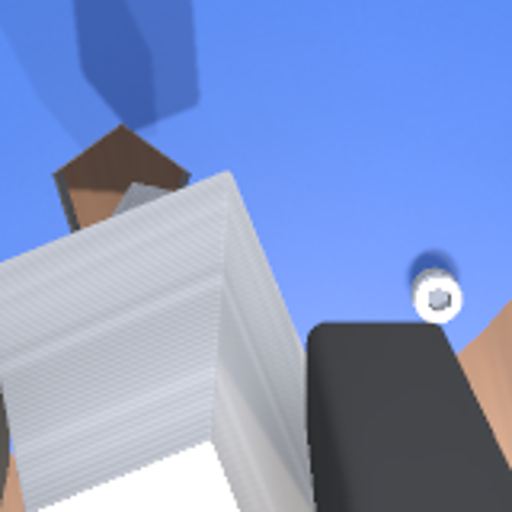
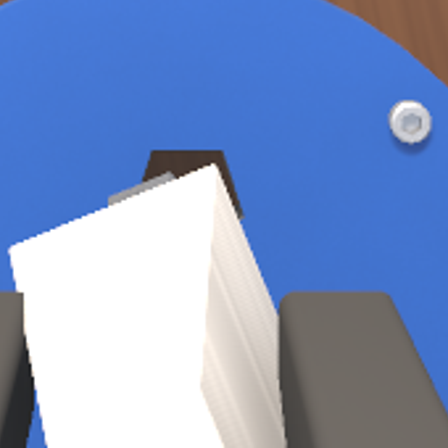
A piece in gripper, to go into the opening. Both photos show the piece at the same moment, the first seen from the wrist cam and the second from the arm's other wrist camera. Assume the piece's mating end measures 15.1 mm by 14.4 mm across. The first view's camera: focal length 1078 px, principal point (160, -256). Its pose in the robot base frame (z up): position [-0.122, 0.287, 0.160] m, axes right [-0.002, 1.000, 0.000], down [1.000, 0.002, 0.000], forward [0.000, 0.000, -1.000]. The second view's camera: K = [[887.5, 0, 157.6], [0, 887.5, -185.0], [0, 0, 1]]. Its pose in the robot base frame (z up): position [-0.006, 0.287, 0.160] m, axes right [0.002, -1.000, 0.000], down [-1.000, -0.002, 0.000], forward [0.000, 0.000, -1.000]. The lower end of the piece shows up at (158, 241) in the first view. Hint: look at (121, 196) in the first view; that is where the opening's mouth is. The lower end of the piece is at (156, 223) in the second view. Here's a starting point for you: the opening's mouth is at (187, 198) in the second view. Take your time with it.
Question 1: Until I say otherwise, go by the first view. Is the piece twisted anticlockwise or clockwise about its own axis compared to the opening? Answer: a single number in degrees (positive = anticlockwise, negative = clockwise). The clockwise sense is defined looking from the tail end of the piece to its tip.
+22

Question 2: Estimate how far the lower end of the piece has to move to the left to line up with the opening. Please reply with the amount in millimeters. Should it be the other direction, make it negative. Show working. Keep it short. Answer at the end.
Tip at (158, 241), opening at (121, 196)
Gap along the axis ≈ 10.5 mm
Pushed straight in, it lands at (158, 203)
Its miss has a component of 37.3 px to the right
Scale that way ≈ 7.89 px/mm
Offset = 37.3 / 7.89 = 4.7 mm
Final answer: +4.7

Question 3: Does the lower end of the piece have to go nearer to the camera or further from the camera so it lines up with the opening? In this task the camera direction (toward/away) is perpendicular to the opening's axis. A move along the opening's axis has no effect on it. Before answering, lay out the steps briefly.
The first view: tip at (158, 241), opening at (121, 196)
The second view: tip at (156, 223), opening at (187, 198)
Let g be the gap along the axis, d the offset away from the first view's camera, and s the offset to the right in the first view
s ≈ 4.7 mm
In the first view it looks 4.6 mm out along the axis: 0.39 g + 0.92 d - 0.04 s = 4.6
In the second view it looks 3.0 mm out along the axis: 0.4 g - 0.91 d - 0.11 s = 3.0
Solving: g = 10.5 mm, d = 0.8 mm
Final answer: Nearer
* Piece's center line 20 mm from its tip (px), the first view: (158, 335)
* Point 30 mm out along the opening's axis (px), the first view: (110, 323)
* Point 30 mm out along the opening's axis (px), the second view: (195, 306)
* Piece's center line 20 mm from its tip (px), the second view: (156, 300)
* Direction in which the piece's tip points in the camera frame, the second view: [0.00, 0.00, 1.00]
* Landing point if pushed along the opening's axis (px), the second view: (156, 192)
